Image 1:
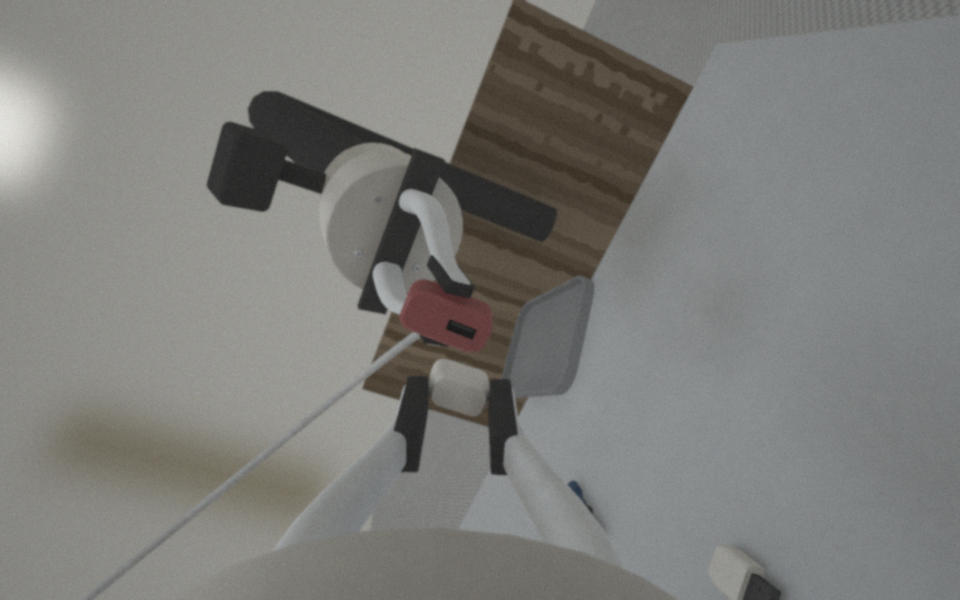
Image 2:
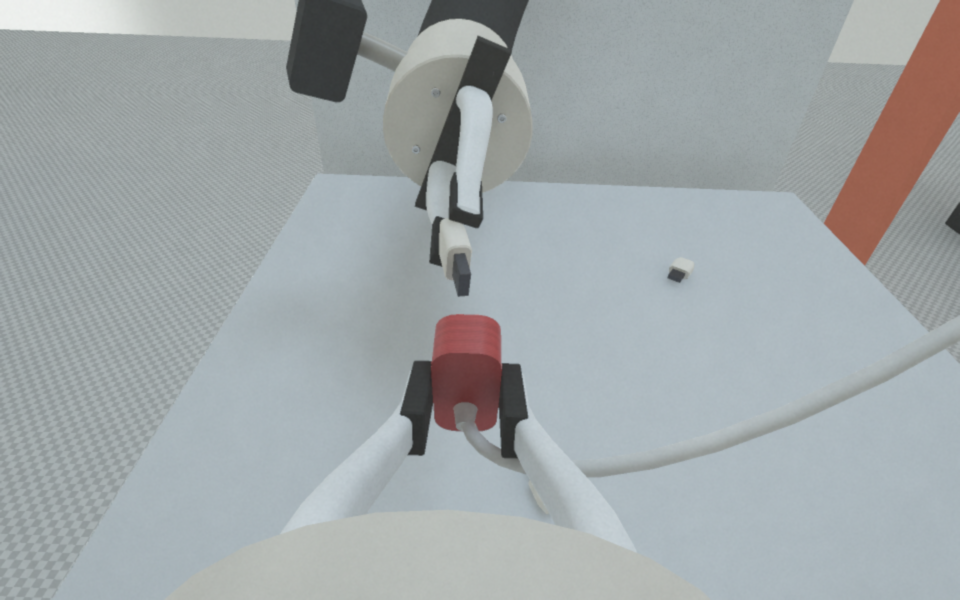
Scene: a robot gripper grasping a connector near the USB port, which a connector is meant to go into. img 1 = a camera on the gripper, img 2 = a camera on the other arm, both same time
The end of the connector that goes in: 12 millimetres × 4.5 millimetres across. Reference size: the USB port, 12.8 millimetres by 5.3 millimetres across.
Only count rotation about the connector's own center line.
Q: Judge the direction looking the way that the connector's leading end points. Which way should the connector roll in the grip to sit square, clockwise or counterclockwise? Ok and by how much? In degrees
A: Counterclockwise, 17°
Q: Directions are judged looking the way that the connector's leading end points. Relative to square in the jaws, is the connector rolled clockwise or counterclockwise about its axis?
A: Clockwise
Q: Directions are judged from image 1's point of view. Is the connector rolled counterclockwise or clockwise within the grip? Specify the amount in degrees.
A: Clockwise, 17°
